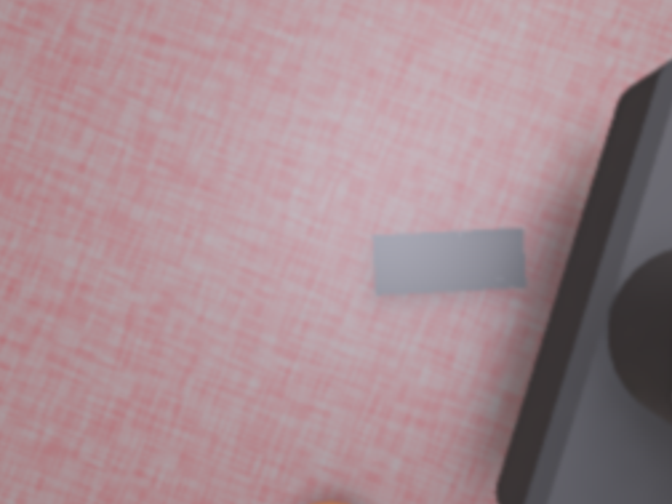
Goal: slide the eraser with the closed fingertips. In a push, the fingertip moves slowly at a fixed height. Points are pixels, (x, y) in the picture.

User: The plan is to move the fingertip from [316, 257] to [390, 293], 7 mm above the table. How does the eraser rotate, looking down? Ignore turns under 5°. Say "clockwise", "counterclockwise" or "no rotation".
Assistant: counterclockwise

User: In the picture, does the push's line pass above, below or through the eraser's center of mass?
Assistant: Below it
